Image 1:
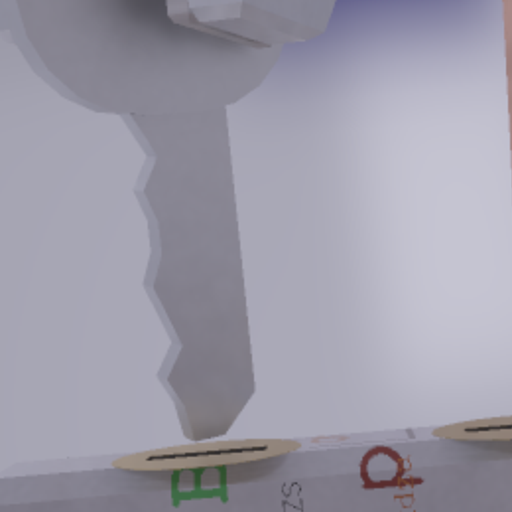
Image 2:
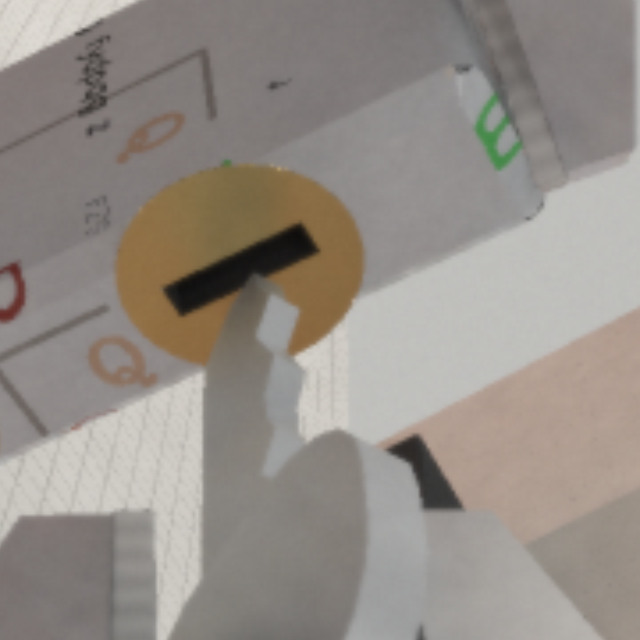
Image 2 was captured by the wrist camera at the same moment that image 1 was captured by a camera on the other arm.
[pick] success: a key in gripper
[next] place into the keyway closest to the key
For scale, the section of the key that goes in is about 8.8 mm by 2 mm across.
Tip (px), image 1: [204, 435]
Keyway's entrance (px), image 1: [207, 453]
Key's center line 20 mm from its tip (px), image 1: [175, 183]
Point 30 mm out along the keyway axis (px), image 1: [170, 66]
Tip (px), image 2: [256, 296]
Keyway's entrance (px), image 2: [240, 269]
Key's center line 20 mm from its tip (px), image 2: [261, 481]
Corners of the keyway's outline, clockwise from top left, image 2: [160, 287], [301, 220], [320, 251], [180, 317]
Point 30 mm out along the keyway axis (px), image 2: [289, 629]
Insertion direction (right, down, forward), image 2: [-0.08, -0.63, 0.77]
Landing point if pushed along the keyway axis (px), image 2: [254, 284]
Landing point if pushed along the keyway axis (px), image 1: [206, 451]
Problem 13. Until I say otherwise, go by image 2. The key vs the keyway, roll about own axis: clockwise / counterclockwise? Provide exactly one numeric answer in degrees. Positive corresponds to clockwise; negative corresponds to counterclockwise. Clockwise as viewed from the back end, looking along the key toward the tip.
-31.5
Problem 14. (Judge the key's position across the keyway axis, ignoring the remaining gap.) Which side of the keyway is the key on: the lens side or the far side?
the far side
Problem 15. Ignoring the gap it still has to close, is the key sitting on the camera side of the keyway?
No
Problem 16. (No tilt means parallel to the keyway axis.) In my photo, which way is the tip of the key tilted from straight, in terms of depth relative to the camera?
Away from the camera
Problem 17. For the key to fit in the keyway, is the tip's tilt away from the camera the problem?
Yes
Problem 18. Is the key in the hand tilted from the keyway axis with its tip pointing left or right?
Right
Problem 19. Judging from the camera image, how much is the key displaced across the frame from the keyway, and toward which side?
1 mm toward the right
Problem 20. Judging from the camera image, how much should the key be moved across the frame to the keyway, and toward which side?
1 mm toward the left
